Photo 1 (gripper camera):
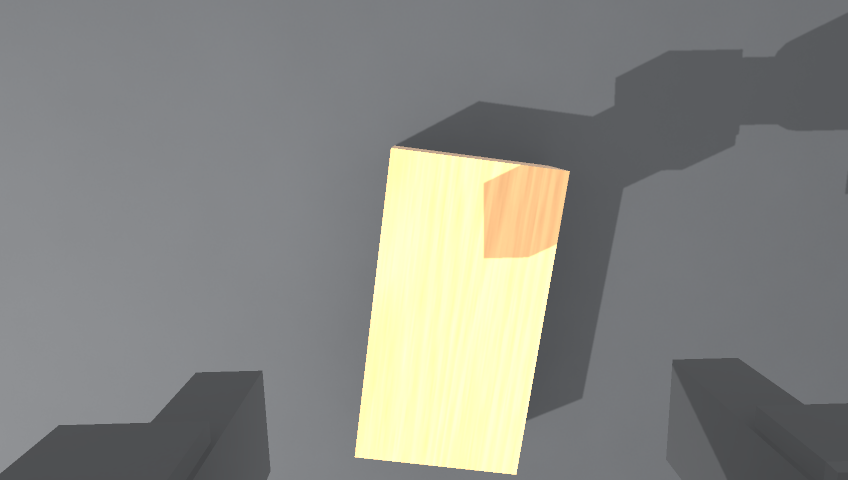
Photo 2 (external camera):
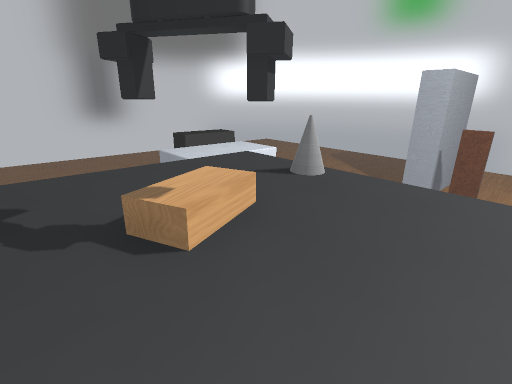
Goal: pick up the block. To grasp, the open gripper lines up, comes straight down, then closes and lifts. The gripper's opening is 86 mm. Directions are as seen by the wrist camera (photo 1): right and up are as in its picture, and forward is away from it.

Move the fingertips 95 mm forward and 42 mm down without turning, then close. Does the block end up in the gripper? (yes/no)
yes

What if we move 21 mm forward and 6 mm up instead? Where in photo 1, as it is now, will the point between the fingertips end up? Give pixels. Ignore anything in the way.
[461, 362]

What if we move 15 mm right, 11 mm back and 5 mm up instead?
[547, 403]

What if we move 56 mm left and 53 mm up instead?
[209, 168]

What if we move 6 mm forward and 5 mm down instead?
[466, 428]

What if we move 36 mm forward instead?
[459, 374]

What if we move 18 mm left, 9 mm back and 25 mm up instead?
[379, 303]

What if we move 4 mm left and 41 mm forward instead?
[442, 369]
